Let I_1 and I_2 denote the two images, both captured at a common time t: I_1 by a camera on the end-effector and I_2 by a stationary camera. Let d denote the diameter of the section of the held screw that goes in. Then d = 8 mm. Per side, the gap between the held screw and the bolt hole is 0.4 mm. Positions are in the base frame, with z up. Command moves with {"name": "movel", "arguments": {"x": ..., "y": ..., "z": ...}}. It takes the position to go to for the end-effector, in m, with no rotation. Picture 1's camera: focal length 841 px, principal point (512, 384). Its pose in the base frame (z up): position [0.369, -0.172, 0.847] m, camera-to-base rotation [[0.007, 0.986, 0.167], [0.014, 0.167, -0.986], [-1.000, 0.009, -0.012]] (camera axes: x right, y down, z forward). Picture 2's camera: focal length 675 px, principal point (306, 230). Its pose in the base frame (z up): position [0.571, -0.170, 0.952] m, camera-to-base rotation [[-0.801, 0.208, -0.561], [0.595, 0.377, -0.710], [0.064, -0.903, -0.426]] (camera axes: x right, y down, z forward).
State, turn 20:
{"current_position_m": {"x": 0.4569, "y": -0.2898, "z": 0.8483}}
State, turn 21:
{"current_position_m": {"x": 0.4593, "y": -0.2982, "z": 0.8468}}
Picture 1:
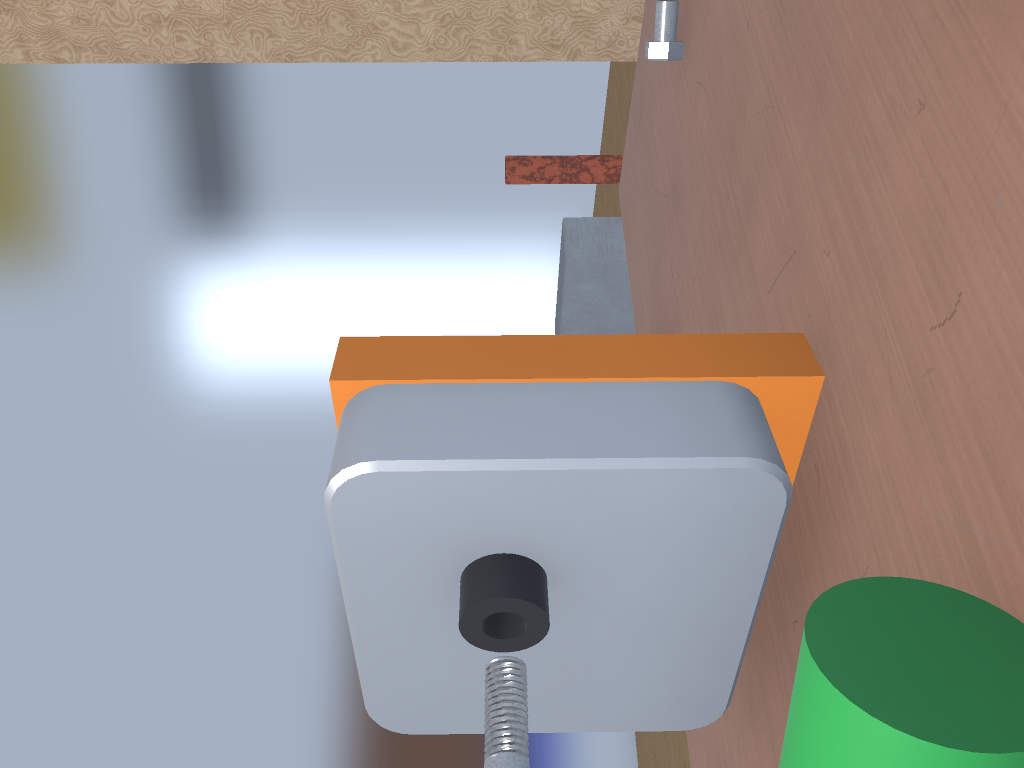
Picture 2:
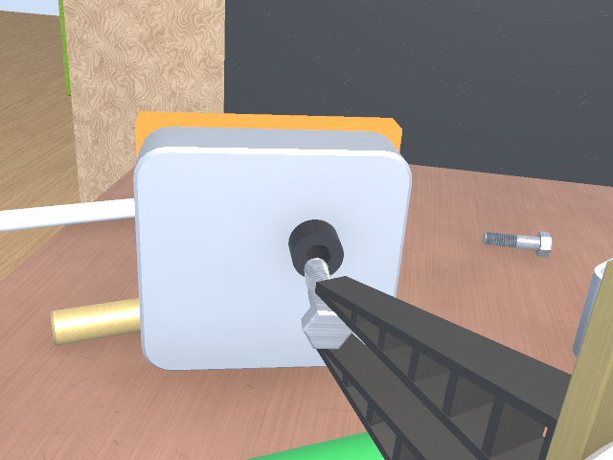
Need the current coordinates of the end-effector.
{"x": 0.4593, "y": -0.2982, "z": 0.8468}
